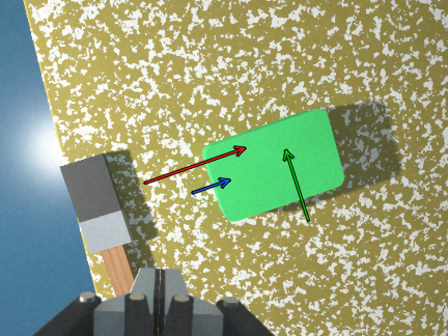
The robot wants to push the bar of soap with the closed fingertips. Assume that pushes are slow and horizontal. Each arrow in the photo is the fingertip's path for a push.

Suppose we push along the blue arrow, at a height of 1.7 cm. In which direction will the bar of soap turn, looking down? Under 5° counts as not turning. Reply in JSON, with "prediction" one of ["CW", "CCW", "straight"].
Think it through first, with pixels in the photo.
The push goes from (192, 192) to (228, 180).
In the photo, it goes mostly right.
The center of mass is at (270, 165).
The push's line passes through the center of mass.
Pushing right, through the center of mass, slides it with almost no turn.
Answer: {"prediction": "straight"}
